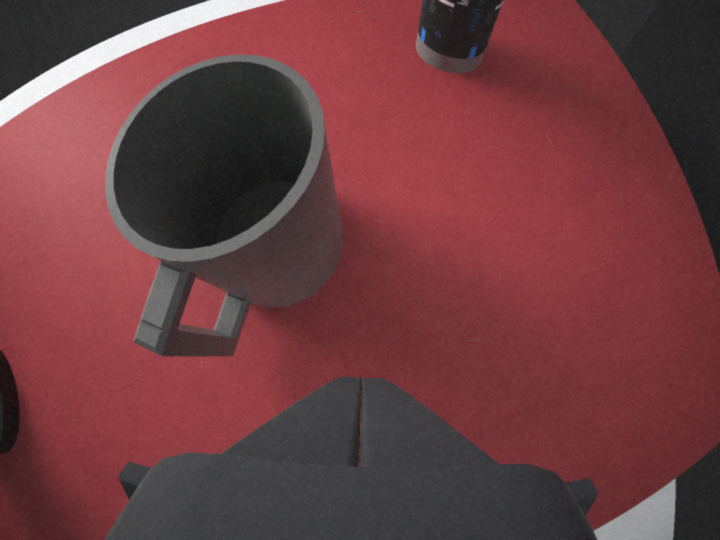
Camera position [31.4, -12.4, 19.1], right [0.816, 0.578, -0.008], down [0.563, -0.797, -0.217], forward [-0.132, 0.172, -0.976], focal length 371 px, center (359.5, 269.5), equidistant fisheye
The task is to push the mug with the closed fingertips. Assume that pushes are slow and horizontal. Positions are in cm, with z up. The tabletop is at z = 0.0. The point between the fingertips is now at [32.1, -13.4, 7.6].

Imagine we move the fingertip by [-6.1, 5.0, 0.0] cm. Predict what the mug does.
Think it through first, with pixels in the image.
The push goes from [361, 389] to [302, 162].
In the image, it goes mostly up.
The center of mass is at [247, 223]. Projected to the push's height, it's at [222, 194].
The push's line passes right of the center of mass.
Pushing up, right of the center of mass, turns it counterclockwise.
Answer: It slides, and turns counterclockwise by about 25° (seen from above).
